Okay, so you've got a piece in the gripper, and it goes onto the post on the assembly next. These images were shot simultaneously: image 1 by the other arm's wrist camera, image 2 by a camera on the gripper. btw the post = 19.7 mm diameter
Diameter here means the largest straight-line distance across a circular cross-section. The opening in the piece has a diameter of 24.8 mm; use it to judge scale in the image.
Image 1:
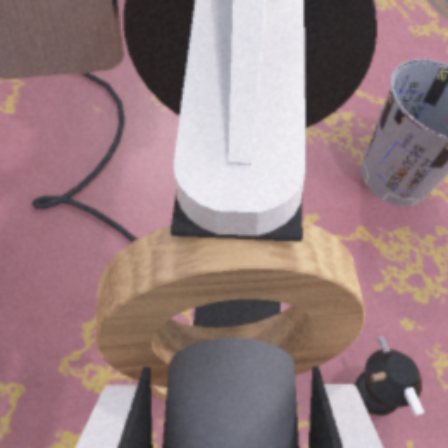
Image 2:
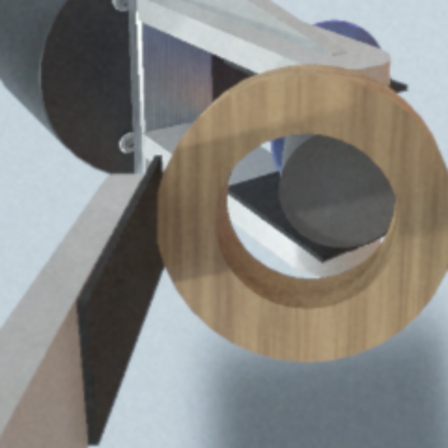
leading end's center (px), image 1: (234,339)
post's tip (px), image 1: (232,369)
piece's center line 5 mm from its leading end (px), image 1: (231,311)
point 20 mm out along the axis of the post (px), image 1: (233,266)
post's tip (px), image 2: (343,189)
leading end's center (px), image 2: (311,199)
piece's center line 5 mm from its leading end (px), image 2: (309,212)
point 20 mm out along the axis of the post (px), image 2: (349,263)
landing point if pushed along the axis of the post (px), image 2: (312,191)
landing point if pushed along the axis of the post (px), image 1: (234,354)
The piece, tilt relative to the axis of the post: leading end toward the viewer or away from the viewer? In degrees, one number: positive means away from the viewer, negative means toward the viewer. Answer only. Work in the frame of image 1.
+3
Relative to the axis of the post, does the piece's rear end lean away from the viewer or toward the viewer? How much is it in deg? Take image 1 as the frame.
3° toward
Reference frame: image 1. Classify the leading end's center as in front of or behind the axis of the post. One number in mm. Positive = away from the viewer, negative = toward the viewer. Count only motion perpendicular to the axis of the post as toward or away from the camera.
-4.8
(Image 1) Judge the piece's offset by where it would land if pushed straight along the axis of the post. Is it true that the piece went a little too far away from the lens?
No
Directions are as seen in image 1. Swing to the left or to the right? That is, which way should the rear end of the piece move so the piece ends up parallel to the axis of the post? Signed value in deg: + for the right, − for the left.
+6
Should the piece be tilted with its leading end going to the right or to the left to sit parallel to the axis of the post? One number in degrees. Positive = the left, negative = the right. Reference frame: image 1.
+6
